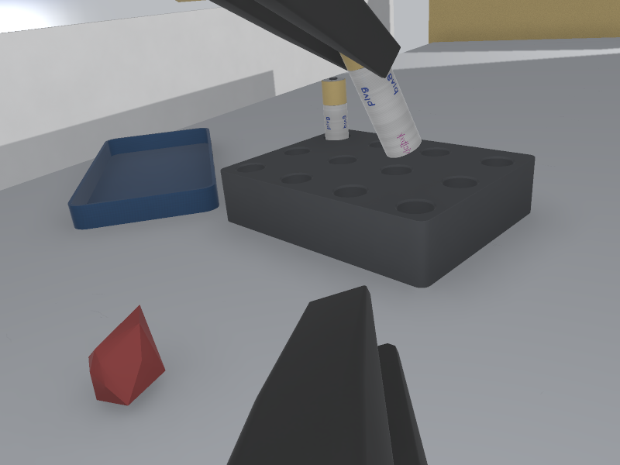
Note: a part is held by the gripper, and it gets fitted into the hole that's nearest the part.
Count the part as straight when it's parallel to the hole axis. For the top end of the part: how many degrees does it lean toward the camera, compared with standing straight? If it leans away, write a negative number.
+11°

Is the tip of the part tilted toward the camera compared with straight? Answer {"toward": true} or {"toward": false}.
{"toward": false}

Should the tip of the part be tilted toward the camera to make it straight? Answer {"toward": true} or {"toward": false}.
{"toward": true}

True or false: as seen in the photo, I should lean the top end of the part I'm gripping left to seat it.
False

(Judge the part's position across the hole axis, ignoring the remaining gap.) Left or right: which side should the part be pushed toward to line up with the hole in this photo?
right

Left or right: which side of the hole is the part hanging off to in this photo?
left

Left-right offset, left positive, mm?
5.5 mm

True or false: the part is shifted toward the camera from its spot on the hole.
True

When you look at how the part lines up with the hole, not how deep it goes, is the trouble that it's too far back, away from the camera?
No
